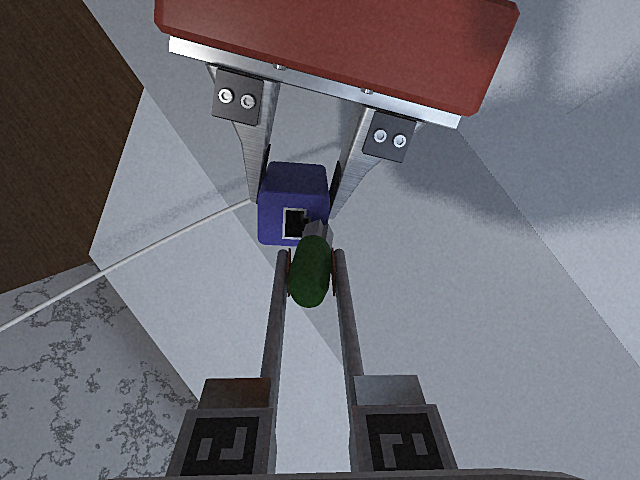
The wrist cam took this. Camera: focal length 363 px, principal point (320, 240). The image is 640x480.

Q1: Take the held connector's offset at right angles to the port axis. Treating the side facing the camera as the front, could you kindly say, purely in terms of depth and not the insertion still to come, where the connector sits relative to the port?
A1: Behind it
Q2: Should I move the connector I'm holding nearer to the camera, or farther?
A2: I should move it nearer.
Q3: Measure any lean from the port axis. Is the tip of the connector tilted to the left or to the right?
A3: The tip is tilted to the right.
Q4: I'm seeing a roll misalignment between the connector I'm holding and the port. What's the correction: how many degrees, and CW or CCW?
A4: 30° CW
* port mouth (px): (294, 224)
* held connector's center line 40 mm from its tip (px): (306, 291)
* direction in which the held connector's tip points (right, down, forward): [0.10, -0.48, 0.87]
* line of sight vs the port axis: 26°
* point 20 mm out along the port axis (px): (292, 248)
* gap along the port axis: 3 mm
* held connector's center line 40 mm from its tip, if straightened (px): (322, 291)
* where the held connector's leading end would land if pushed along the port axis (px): (318, 229)
